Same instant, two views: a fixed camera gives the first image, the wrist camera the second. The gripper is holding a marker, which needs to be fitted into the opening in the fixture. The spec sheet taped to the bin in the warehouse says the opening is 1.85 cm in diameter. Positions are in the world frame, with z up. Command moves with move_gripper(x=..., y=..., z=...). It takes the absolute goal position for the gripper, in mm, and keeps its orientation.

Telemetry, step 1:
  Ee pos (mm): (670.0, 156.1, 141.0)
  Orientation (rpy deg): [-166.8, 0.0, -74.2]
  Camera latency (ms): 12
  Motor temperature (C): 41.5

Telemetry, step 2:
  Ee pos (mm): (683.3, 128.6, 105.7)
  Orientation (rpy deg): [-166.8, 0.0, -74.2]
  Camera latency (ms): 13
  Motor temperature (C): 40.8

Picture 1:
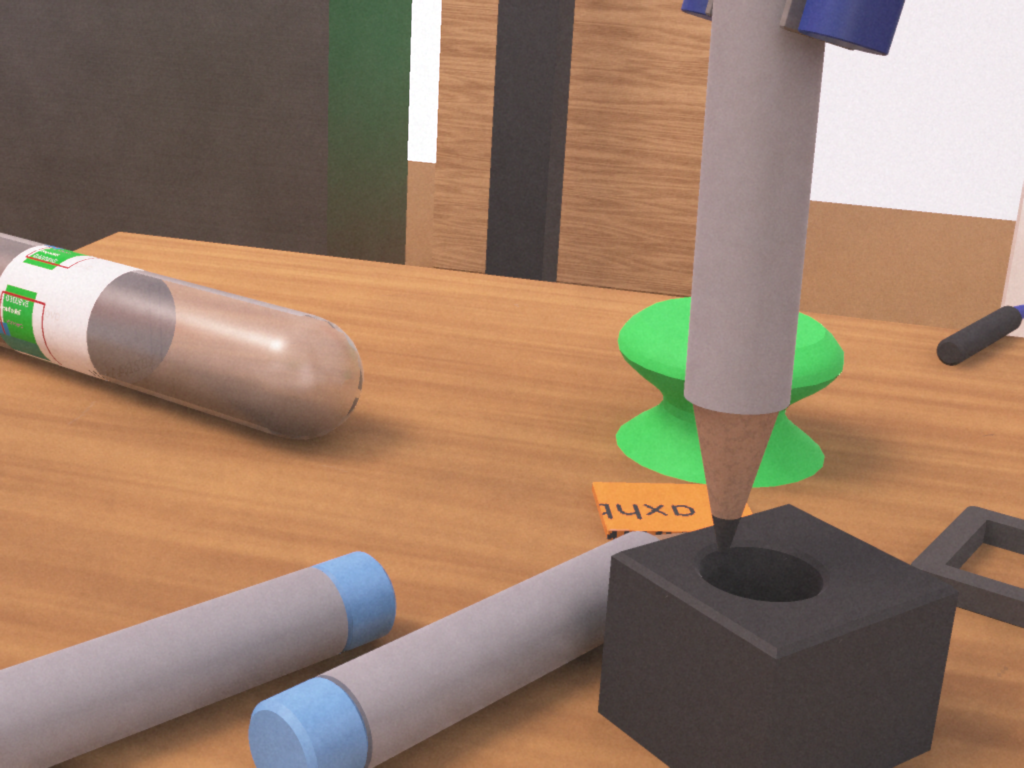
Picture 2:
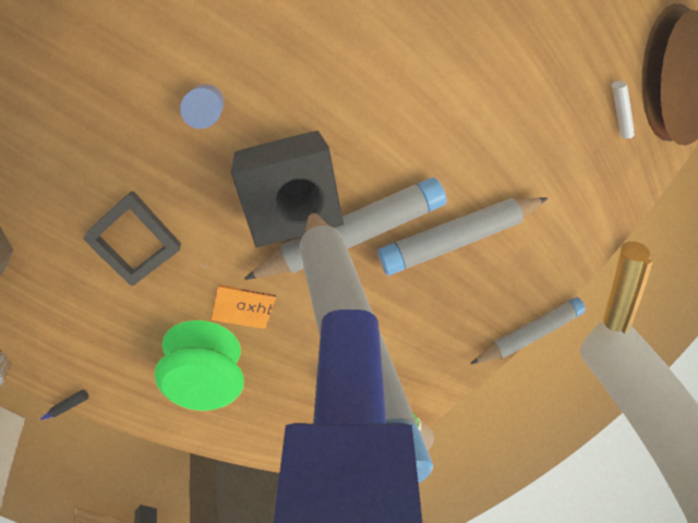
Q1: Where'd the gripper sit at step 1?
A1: (670.0, 156.1, 141.0)
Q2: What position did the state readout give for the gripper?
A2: (683.3, 128.6, 105.7)
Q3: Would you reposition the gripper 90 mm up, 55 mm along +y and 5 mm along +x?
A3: move_gripper(x=688.3, y=183.6, z=195.7)
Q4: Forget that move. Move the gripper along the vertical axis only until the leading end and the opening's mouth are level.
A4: move_gripper(x=683.3, y=128.6, z=103.7)
